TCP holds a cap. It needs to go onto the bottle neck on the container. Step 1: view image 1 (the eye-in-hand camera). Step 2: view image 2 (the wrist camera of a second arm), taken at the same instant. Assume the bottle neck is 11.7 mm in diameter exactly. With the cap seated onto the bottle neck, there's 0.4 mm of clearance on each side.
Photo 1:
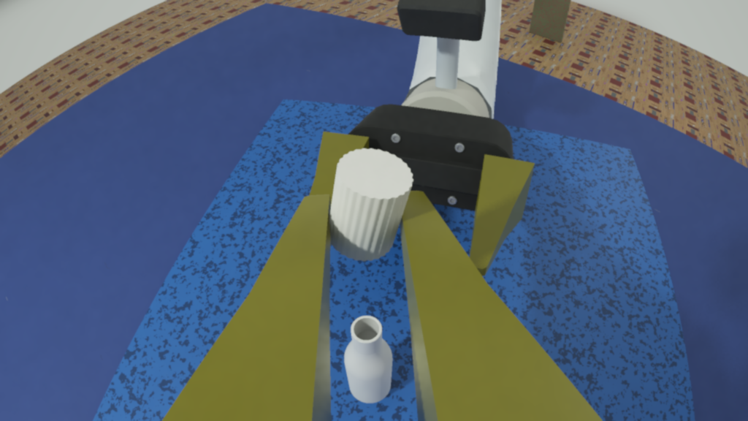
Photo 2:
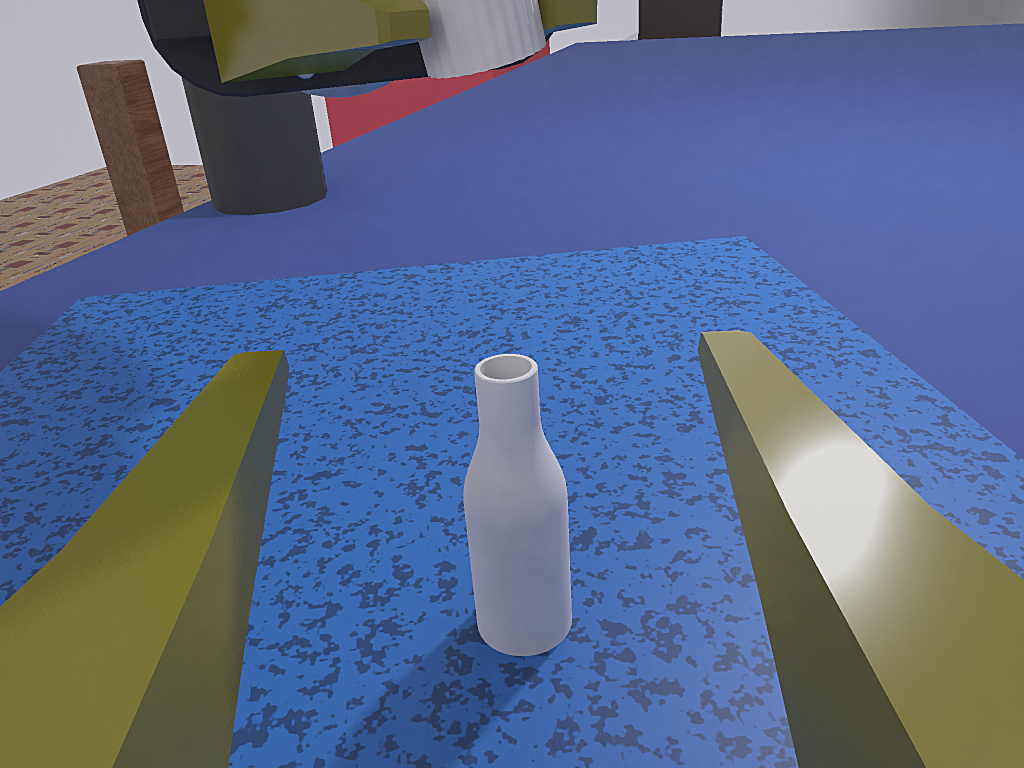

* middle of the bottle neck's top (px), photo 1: (366, 328)
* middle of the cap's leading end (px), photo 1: (360, 234)
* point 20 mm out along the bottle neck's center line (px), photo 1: (364, 301)
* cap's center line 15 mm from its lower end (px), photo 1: (370, 194)
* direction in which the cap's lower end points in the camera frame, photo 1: [-0.17, 0.69, 0.71]
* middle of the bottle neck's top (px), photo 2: (505, 367)
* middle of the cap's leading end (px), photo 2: (486, 58)
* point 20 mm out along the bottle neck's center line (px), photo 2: (498, 263)
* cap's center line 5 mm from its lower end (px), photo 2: (478, 23)
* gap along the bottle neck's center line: 5.28 cm
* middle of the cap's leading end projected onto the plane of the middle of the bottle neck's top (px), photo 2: (509, 371)
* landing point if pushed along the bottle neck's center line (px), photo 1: (366, 324)
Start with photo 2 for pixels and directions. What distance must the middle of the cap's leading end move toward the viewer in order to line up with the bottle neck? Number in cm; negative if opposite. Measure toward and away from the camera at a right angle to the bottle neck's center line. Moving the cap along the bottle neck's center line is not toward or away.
-0.18
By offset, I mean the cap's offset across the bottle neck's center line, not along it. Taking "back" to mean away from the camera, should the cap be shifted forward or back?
back
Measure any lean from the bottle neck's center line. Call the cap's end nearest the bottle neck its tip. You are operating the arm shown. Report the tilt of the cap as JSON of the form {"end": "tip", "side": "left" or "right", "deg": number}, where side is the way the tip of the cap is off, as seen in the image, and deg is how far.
{"end": "tip", "side": "right", "deg": 10.0}
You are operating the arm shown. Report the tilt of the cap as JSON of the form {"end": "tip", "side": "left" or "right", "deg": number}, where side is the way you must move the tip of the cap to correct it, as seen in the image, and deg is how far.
{"end": "tip", "side": "left", "deg": 10.0}
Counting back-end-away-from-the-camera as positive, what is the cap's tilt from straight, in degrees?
-4.4 degrees
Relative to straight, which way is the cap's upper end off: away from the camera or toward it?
Its upper end is off toward the camera.
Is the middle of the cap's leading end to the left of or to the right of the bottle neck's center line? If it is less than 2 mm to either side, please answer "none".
none
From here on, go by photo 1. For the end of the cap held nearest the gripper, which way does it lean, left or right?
right
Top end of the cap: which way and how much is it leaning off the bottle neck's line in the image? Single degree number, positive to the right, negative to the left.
10.9°
